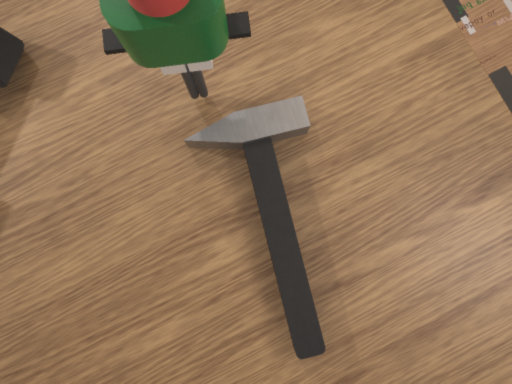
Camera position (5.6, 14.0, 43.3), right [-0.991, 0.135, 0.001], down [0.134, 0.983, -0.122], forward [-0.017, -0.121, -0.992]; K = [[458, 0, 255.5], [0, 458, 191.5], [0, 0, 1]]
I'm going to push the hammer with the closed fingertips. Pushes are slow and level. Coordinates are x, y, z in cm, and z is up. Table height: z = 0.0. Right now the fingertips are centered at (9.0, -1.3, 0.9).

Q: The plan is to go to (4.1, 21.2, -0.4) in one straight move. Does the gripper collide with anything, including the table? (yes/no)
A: yes
